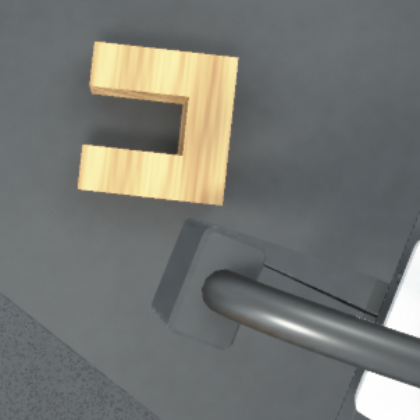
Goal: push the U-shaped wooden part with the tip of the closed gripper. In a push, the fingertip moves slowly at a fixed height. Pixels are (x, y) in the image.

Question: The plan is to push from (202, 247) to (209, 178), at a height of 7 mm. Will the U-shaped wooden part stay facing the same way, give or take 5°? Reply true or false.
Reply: false
